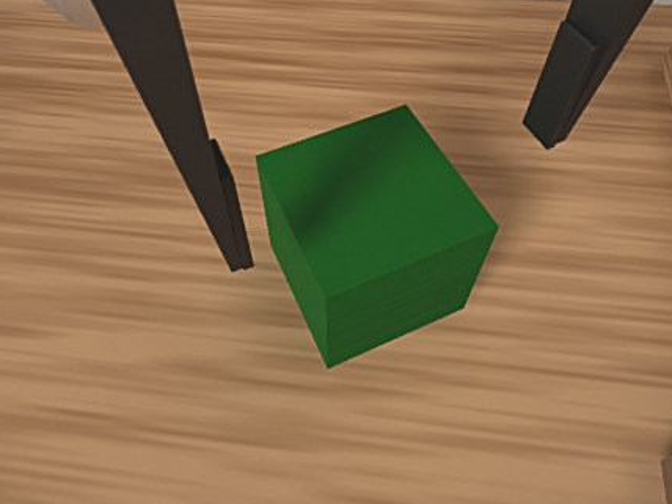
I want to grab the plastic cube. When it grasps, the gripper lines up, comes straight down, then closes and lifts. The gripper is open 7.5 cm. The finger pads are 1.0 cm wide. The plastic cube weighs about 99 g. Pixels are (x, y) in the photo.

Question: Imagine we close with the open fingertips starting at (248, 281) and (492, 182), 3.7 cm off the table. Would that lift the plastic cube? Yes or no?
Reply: Yes
